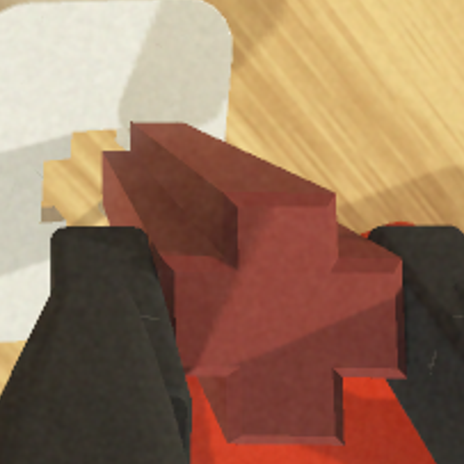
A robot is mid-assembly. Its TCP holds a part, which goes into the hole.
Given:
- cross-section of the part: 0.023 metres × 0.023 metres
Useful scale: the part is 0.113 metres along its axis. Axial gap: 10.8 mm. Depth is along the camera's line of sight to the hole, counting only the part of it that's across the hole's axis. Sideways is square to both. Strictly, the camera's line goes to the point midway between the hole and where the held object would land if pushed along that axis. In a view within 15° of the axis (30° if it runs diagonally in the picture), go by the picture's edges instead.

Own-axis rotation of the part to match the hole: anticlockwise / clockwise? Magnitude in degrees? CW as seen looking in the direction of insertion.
0 deg
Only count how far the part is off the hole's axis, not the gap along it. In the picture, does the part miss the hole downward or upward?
It misses upward in the picture.
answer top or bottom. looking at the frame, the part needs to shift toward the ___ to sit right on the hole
bottom
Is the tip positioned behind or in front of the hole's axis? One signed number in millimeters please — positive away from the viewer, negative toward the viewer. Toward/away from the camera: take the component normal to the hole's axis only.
+2.0
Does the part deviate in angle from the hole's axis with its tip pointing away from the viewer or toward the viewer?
away
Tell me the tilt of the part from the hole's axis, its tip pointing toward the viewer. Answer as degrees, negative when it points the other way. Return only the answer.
-26
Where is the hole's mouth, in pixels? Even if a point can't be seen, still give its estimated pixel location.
(98, 187)
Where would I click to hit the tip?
(156, 176)
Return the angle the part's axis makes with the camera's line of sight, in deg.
9 deg
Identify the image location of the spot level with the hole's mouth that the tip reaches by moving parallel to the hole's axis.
(134, 158)
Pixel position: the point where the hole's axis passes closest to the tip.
(118, 207)
